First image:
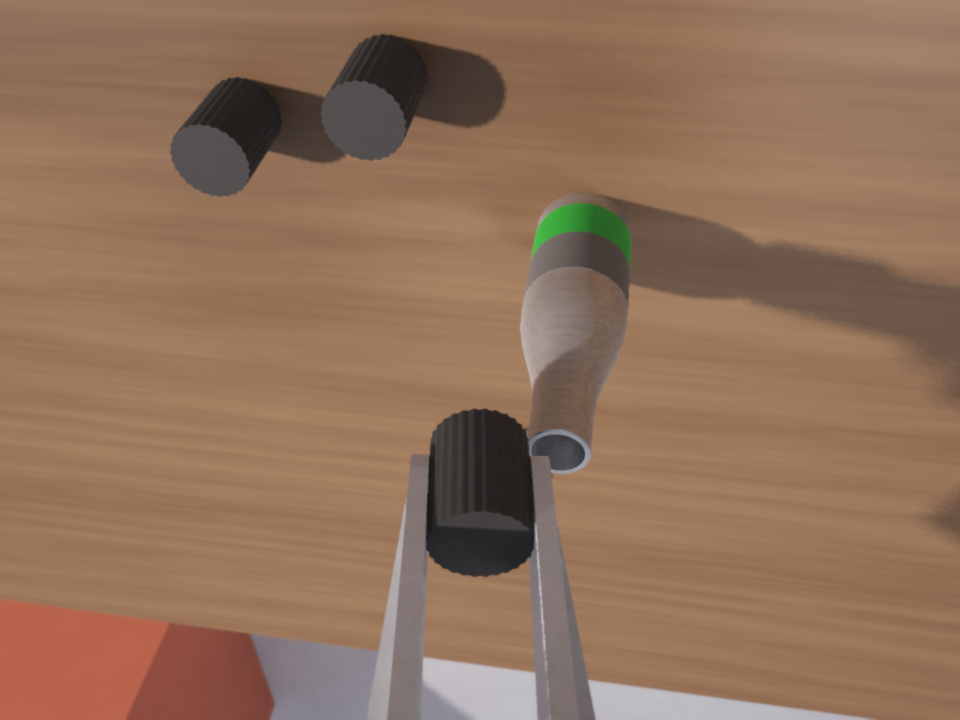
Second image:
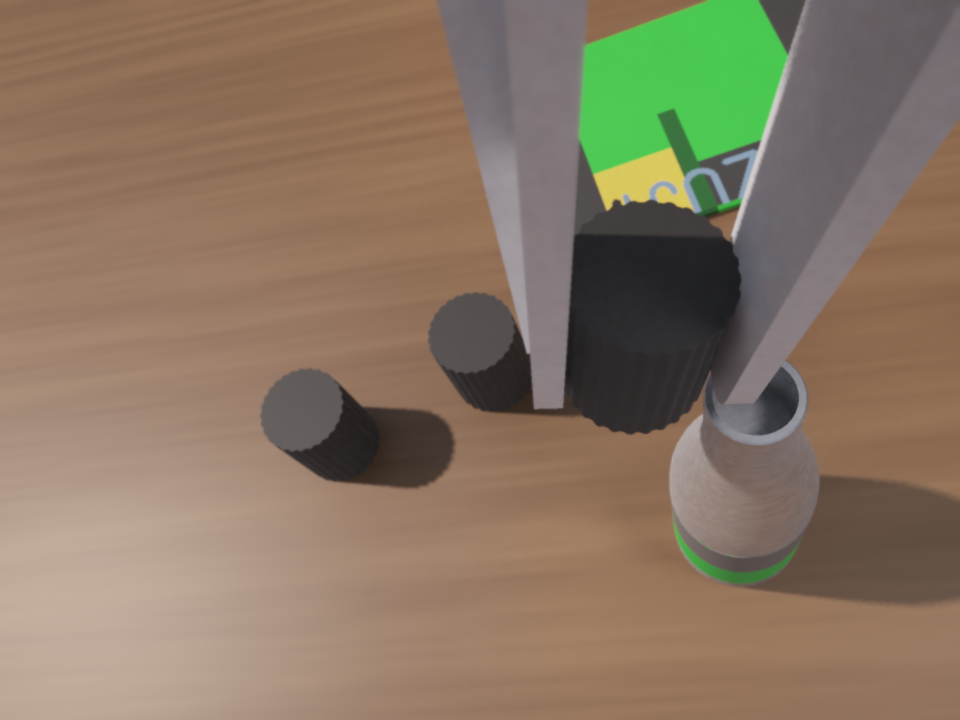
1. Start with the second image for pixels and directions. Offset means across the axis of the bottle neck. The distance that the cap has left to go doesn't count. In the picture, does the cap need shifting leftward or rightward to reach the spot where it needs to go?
It needs shifting rightward.

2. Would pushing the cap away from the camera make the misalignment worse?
Yes

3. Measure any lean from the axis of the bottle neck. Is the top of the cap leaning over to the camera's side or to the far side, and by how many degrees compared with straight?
To the far side, 2 degrees.

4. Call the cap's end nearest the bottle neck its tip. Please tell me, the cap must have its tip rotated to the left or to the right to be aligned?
To the right.
